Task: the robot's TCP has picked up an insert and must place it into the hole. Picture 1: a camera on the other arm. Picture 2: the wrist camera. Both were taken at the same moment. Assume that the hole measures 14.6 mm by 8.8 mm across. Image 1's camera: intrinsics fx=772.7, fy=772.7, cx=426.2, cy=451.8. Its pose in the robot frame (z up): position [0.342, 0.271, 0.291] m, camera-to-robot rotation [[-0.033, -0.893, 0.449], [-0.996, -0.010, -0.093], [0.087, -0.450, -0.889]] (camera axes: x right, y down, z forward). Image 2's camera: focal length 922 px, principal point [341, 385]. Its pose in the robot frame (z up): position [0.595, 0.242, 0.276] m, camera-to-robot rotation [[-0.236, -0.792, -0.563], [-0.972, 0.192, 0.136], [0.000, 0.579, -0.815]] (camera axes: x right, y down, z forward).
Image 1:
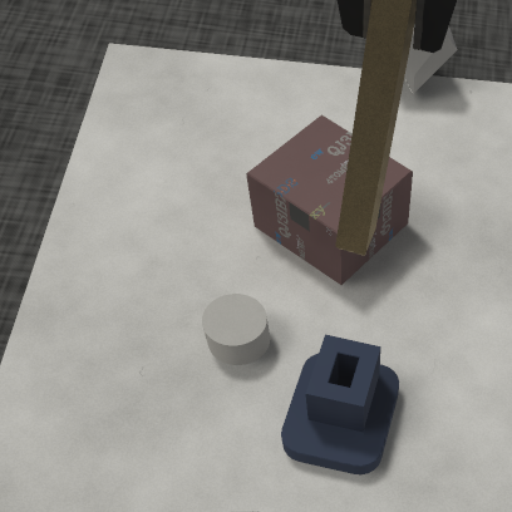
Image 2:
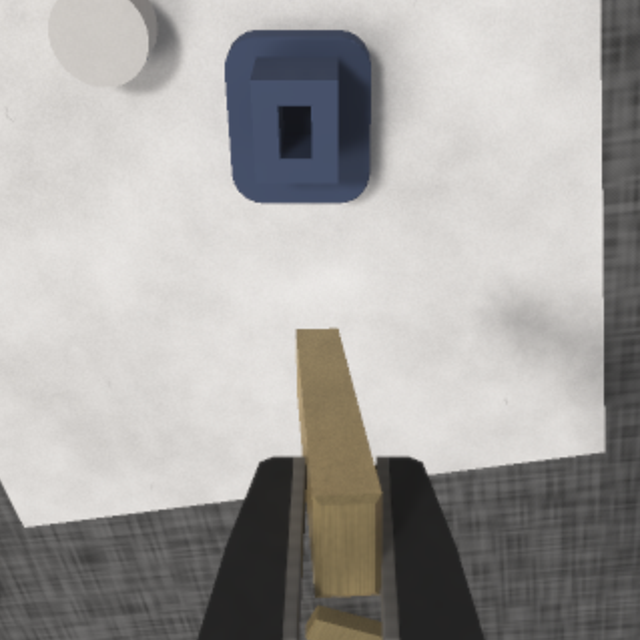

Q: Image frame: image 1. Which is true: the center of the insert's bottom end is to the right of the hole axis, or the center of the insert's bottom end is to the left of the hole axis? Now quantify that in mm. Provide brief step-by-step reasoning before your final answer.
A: Tip at [355, 240], hole at [344, 369]
Gap along the axis ≈ 91.5 mm
Pushed straight in, it lands at [354, 403]
Its miss has a component of 10.1 px right
Scale that way ≈ 2.55 px/mm
Offset = 10.1 / 2.55 = 4.0 mm
=> 4.0 mm right
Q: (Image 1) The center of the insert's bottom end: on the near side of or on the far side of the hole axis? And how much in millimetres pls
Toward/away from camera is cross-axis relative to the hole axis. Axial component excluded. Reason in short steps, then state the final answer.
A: Image 1: tip at [355, 240], hole at [344, 369]
Image 2: tip at [317, 361], hole at [295, 133]
Let g be the gap along the axis, d the offset away from image 1's camera, and s the offset to the right in image 1
s ≈ 3.9 mm
In image 1 it looks 36.6 mm out along the axis: 0.54 g + 0.84 d - 0.01 s = 36.6
In image 2 it looks 43.8 mm out along the axis: 0.35 g - 0.87 d - 0.36 s = 43.8
Solving: g = 91.4 mm, d = -15.2 mm
=> 15.2 mm to the near side
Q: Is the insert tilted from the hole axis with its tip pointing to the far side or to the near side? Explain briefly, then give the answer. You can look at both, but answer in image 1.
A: Tip at [355, 240]
50 mm back along its center line: [386, 60]
If it were straight, that would be at [356, 87]
The difference has a component of 36.6 px to the far side
At about 2.9 px/mm, that's 36.6 / 2.9 = 12.6 mm
Its rear end leans asin(12.6 / 50) = 15° that way, so its tip points to the near side
=> near side
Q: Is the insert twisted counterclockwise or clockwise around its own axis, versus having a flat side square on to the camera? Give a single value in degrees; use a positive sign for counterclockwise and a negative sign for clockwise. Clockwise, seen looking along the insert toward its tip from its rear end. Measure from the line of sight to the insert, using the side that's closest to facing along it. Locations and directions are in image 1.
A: -8
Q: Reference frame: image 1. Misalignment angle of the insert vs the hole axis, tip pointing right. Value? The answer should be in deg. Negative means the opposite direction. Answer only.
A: -8
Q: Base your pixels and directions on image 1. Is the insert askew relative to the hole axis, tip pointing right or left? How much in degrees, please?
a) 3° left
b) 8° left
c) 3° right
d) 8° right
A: b
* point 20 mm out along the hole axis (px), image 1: [343, 340]
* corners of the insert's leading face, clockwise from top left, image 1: [349, 226], [371, 232], [362, 255], [338, 248]
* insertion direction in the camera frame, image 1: [-0.09, 0.45, 0.89]
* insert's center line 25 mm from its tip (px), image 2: [324, 404]
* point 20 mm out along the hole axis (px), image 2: [292, 160]
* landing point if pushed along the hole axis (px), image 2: [324, 181]
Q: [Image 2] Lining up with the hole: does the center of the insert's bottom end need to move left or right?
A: left
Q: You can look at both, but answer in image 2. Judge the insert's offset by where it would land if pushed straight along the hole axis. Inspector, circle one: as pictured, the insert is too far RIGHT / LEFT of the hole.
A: Right
